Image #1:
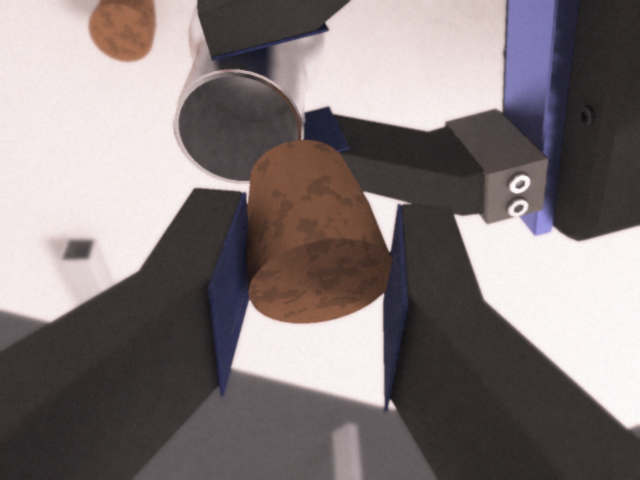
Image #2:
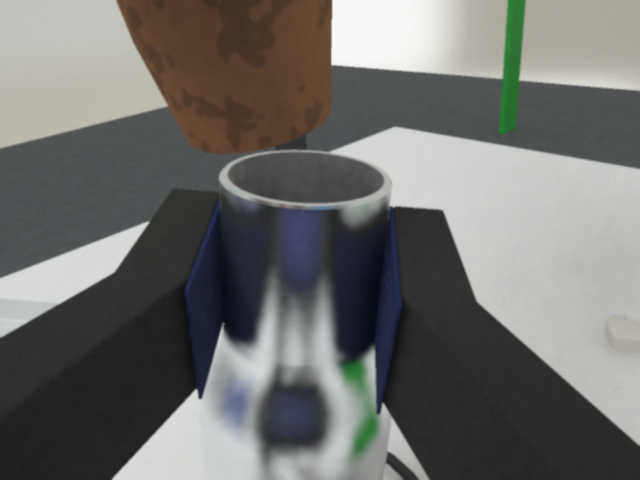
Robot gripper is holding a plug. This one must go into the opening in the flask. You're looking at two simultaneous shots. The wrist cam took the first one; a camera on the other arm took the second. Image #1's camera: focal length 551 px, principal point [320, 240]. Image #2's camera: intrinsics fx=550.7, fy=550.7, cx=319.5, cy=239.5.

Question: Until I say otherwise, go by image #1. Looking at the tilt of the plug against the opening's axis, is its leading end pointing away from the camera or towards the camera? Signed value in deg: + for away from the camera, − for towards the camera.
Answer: -9
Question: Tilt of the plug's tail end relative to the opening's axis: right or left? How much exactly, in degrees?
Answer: Right, 12°
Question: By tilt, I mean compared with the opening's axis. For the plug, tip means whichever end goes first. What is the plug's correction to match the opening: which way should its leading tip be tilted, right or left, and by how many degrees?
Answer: Right, 12 degrees
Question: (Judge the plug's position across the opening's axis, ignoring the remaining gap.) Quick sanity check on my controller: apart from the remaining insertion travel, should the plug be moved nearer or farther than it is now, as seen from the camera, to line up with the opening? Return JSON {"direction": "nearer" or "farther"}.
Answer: {"direction": "nearer"}
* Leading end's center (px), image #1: [298, 177]
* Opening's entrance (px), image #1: [238, 132]
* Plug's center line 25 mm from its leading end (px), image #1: [320, 276]
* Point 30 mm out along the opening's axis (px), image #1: [219, 220]
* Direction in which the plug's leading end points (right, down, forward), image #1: [-0.19, -0.78, 0.60]
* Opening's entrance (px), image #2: [306, 174]
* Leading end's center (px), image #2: [258, 120]
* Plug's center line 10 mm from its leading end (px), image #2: [240, 46]
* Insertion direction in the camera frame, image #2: [-0.05, 0.90, 0.43]
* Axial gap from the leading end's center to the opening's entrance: 11.4 mm
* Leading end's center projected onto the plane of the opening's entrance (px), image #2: [258, 199]
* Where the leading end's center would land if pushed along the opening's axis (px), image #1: [299, 147]
